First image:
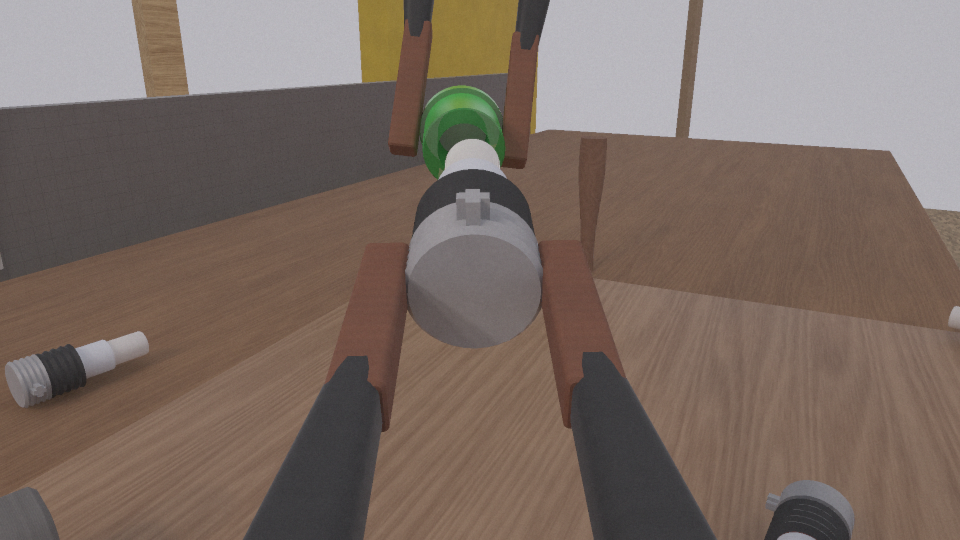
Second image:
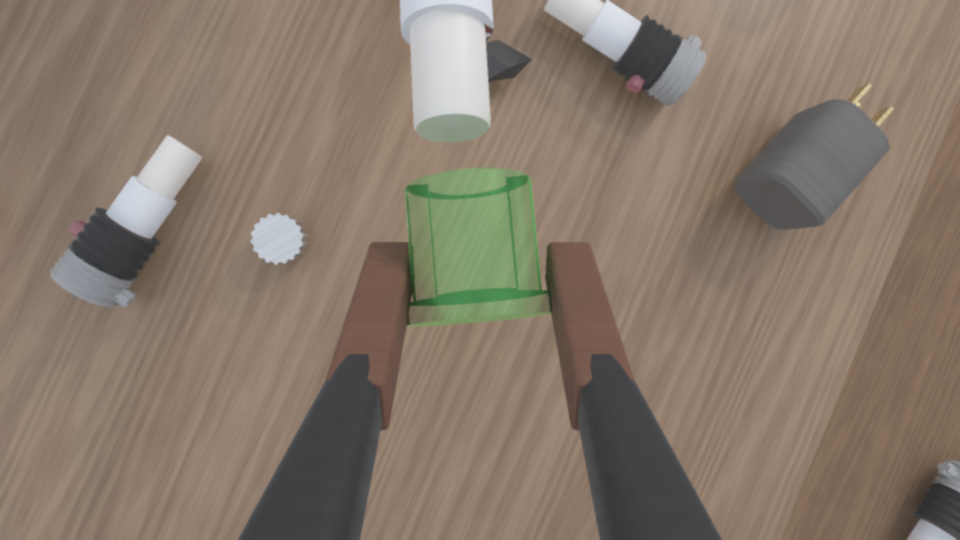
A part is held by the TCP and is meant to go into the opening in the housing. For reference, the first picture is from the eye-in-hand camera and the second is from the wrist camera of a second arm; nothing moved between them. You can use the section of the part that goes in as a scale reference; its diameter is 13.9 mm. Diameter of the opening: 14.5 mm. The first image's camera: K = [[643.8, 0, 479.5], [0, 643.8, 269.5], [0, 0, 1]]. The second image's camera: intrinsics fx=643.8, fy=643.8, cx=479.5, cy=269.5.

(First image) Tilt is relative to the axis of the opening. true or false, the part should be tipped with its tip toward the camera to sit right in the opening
false

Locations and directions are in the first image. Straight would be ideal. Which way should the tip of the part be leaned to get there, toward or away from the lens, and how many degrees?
Away from the lens, 3°

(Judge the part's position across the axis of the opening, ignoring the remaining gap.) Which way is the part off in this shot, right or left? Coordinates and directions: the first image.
It's off to the right.

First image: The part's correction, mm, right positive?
-1.7 mm

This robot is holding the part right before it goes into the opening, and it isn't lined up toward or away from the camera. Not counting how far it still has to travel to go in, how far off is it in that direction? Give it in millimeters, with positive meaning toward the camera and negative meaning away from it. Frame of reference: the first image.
-1.0 mm

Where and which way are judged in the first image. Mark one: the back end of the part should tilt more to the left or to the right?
right

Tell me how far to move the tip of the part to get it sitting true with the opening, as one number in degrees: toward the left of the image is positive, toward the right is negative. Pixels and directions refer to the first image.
2°

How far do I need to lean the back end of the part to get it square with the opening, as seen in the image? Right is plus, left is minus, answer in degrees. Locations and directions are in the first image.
2°
